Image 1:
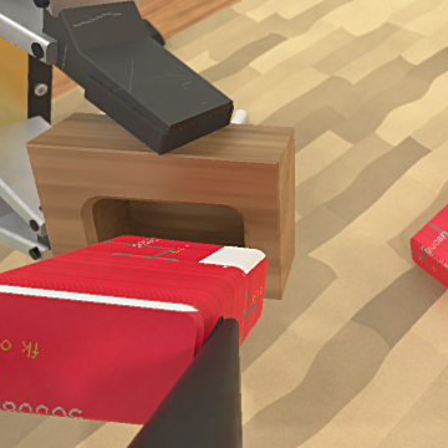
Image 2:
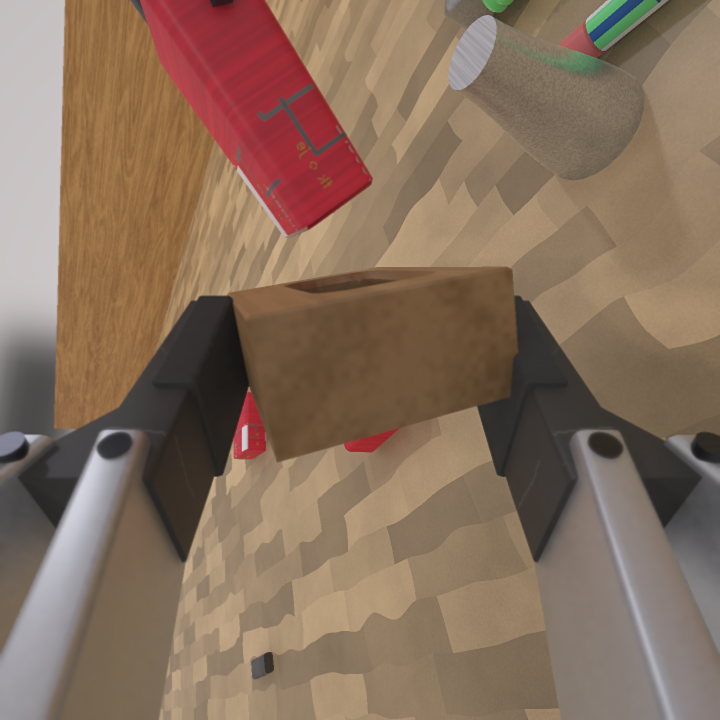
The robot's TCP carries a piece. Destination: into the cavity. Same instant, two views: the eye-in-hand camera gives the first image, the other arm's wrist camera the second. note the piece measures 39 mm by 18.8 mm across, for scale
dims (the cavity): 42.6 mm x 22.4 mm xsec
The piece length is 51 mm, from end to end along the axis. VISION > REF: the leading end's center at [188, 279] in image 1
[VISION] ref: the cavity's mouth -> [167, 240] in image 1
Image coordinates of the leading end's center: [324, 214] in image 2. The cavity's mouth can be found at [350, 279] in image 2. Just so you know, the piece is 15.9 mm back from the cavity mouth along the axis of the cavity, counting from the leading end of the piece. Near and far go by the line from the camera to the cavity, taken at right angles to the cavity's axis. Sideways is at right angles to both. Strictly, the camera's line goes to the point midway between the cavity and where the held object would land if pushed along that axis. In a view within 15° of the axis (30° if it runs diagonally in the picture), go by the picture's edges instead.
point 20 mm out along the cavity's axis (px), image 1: [134, 288]
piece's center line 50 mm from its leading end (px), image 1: [73, 354]
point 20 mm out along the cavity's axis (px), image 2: [336, 189]
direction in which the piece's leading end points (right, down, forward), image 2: [0.55, 0.77, 0.33]
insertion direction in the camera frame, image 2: [0.15, 0.96, 0.25]
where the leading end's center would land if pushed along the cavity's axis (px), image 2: [335, 278]
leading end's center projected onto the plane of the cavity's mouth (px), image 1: [208, 242]

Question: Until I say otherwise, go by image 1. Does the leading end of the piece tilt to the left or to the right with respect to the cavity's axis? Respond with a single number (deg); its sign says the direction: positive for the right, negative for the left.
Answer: 12

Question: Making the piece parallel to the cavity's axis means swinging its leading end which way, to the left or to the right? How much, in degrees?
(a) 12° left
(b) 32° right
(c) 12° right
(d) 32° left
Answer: a

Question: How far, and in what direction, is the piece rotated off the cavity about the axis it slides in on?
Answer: 2 degrees clockwise

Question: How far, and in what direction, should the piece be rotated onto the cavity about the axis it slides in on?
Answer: 2 degrees counterclockwise

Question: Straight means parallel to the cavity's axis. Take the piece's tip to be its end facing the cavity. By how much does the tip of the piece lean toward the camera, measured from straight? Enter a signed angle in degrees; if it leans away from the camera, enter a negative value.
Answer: -23°

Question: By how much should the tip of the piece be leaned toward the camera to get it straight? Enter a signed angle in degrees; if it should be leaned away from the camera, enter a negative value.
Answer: 23°

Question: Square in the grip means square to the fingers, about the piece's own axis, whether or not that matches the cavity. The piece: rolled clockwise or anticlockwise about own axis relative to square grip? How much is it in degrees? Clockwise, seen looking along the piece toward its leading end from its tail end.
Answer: clockwise, 7°
